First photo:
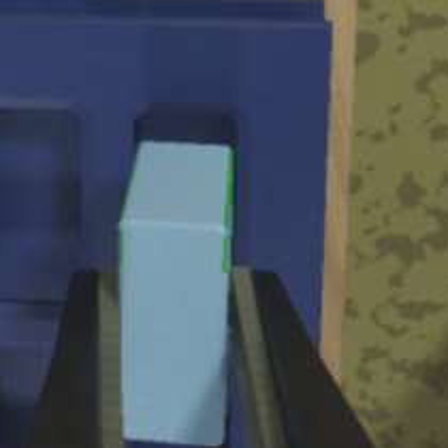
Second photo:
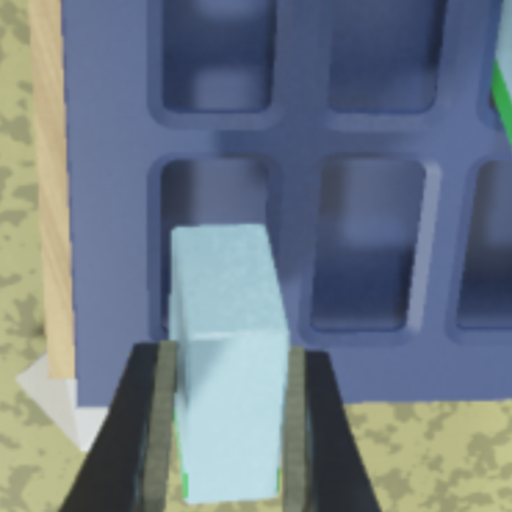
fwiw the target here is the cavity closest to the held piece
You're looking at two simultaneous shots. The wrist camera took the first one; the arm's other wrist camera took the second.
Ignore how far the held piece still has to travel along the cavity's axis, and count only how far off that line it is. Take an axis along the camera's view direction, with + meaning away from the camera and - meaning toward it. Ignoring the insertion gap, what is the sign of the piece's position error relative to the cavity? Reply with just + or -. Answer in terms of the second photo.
+
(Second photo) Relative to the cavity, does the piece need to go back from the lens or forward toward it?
Forward toward the lens, 1.3 mm.
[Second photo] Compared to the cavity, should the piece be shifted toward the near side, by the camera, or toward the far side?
Toward the near side, 1.3 mm.
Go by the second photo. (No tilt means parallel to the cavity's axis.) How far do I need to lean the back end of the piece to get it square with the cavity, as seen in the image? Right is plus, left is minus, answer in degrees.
-3°
